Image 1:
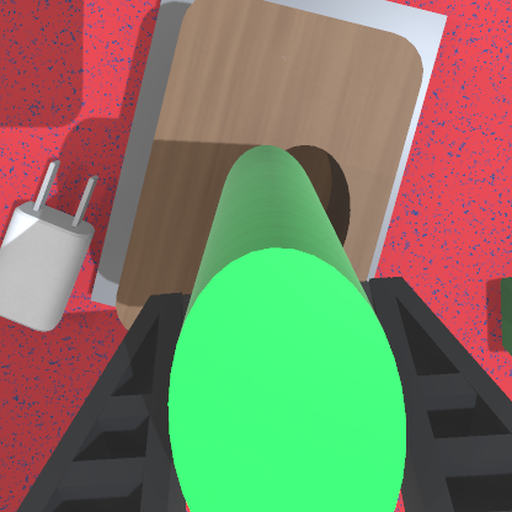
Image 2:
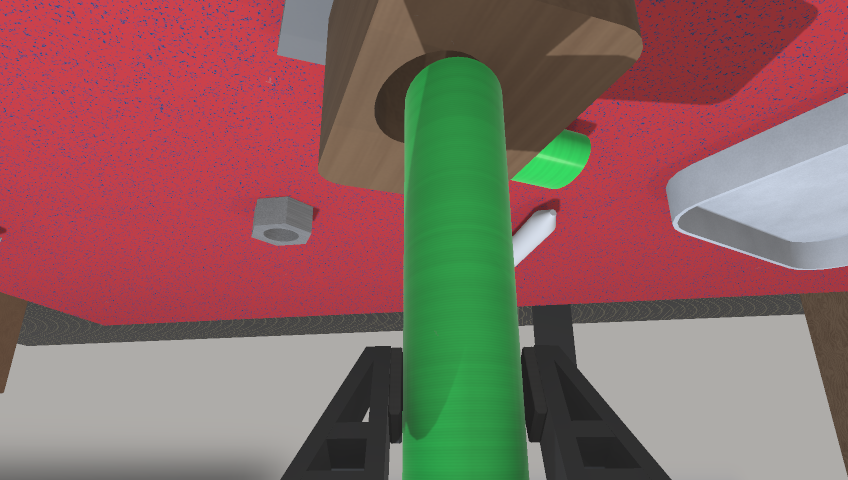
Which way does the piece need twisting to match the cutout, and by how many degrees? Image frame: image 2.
Clockwise, 19°

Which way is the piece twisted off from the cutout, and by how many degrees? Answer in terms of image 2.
Counterclockwise, 19°

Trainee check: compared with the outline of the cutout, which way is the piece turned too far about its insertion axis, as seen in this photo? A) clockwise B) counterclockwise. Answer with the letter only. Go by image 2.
B

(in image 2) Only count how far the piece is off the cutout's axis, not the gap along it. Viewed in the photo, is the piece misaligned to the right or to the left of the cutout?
Right

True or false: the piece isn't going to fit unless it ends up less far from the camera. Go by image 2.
True

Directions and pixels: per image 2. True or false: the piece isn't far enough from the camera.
False

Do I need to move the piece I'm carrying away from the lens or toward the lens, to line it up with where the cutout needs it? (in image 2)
I need to move it toward the lens.
